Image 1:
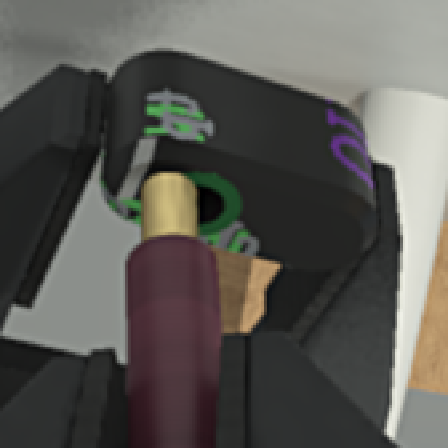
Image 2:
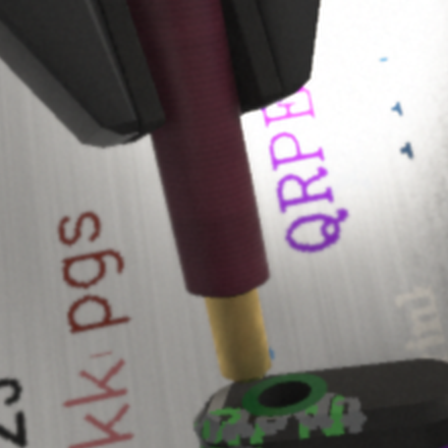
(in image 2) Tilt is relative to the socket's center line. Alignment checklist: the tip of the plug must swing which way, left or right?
right
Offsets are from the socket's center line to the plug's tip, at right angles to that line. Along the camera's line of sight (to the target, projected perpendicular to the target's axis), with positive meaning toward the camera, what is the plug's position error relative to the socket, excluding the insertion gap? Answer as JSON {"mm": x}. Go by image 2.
{"mm": -4}
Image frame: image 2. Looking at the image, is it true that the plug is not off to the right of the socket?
Yes
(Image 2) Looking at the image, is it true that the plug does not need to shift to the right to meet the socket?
No
